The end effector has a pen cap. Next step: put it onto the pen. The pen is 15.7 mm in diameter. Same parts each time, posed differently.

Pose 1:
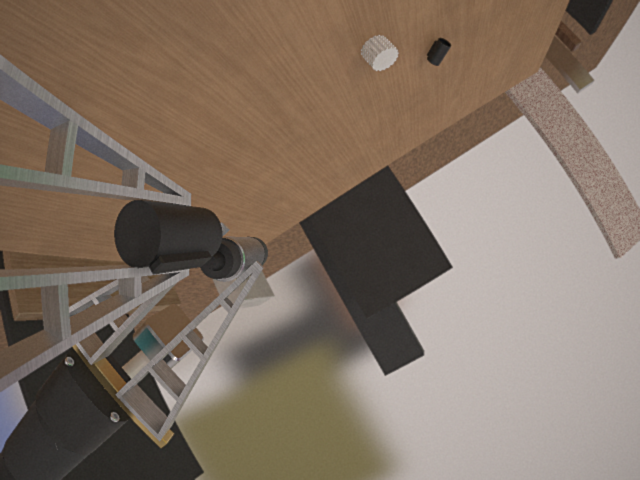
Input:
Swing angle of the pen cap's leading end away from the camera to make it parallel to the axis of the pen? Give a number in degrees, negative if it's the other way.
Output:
14
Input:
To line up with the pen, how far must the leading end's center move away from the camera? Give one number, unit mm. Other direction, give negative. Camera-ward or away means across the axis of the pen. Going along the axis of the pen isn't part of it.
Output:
-1.1
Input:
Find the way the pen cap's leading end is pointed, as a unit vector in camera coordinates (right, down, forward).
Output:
[0.23, 0.00, 0.97]
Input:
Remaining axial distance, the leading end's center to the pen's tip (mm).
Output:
5.1 mm

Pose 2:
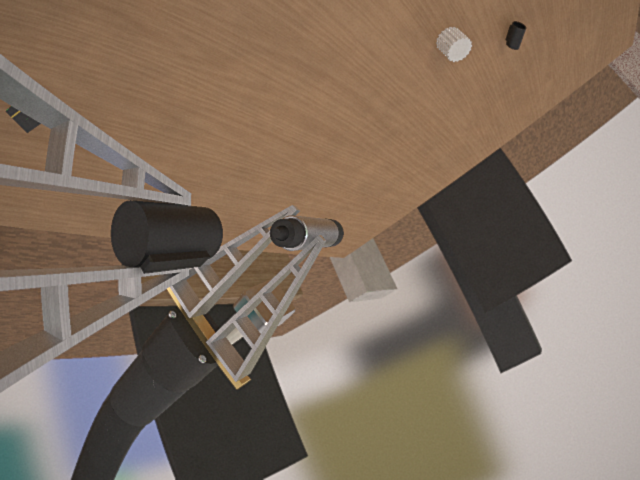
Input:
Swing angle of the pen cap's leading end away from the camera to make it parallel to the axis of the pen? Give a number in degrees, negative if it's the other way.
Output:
0
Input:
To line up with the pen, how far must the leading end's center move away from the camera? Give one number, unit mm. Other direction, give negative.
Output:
-0.2
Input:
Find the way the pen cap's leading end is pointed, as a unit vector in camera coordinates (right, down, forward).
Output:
[0.36, 0.00, 0.93]
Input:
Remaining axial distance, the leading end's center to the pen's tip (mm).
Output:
52.5 mm

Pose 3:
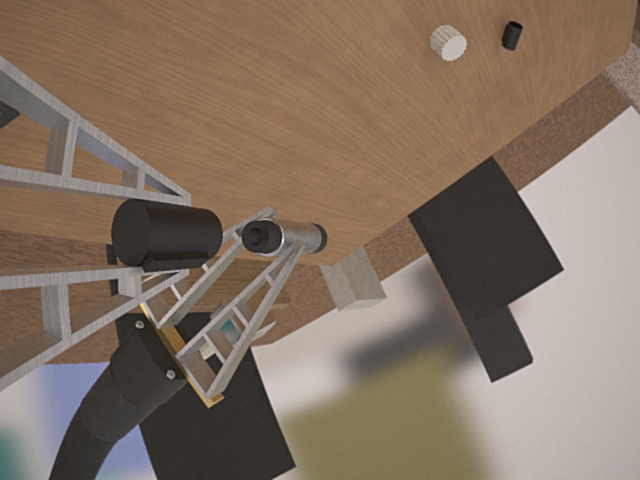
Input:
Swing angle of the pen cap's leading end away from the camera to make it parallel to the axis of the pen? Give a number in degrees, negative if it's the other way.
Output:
0
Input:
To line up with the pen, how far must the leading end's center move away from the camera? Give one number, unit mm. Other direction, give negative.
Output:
0.0
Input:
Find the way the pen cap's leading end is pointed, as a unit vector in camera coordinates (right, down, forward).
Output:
[0.34, 0.02, 0.94]
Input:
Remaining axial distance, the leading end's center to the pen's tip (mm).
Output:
29.6 mm

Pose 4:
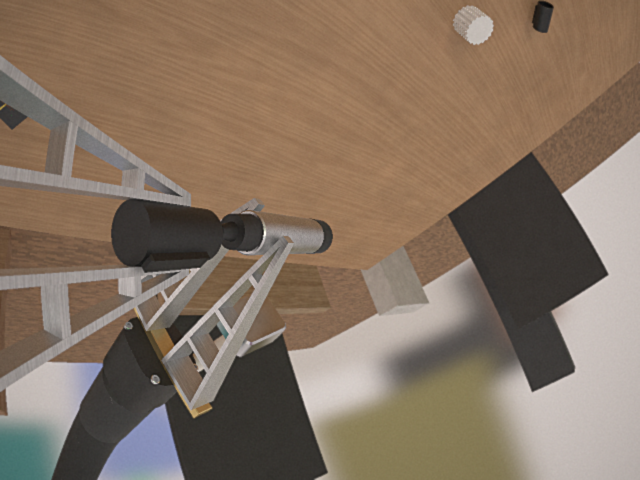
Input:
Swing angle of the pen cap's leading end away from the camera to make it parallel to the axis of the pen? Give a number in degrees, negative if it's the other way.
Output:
-8
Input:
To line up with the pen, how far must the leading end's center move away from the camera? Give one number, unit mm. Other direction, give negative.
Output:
1.2
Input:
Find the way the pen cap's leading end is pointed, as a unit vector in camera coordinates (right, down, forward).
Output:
[0.34, 0.02, 0.94]
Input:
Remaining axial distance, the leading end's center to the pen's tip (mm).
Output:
9.7 mm

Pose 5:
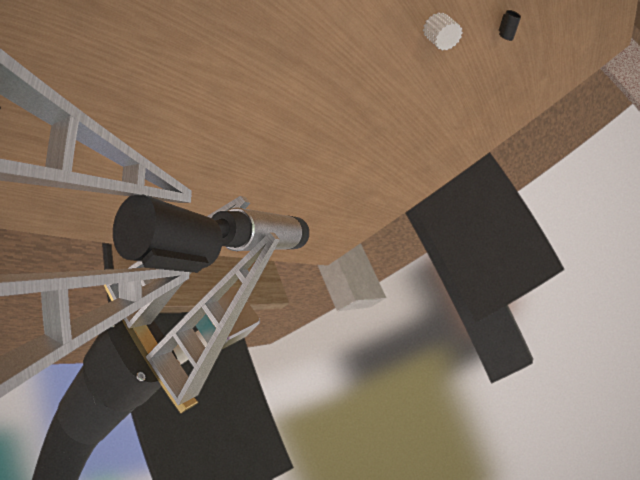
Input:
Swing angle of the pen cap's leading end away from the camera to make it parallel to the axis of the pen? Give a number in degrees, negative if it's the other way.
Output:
-3
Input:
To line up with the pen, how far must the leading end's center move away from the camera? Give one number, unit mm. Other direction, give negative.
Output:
4.6
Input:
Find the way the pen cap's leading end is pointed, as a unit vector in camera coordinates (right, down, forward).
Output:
[0.29, 0.15, 0.94]
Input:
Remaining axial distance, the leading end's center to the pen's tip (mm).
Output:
11.7 mm

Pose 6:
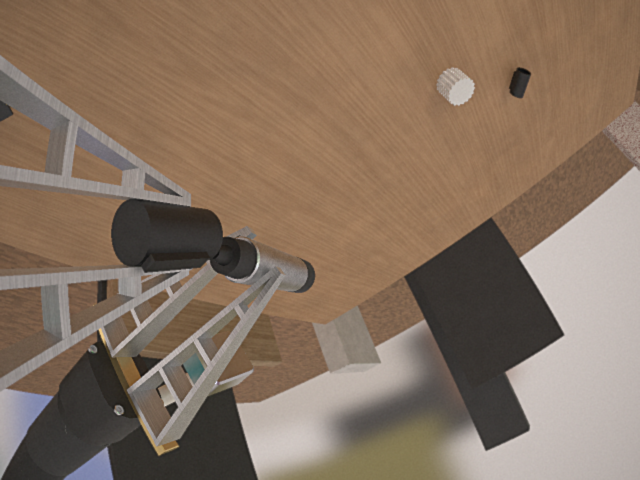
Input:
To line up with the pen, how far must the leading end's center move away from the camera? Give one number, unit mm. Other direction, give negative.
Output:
-3.6
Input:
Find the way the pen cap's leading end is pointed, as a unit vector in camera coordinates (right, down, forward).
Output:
[0.34, 0.02, 0.94]
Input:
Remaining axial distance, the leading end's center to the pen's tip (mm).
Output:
4.7 mm

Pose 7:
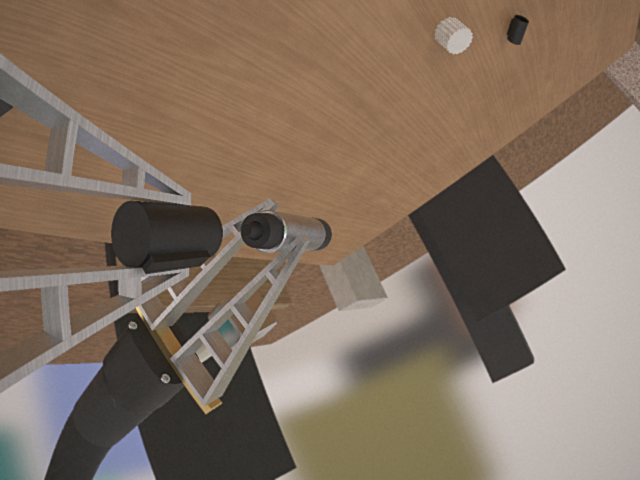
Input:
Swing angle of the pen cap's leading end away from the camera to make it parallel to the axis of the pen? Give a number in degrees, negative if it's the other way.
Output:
0
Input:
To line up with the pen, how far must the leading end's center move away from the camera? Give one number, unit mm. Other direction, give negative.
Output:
-5.9
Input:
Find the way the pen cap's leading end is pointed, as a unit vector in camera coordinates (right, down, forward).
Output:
[0.34, -0.01, 0.94]
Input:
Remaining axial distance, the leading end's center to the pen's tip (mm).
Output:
19.6 mm
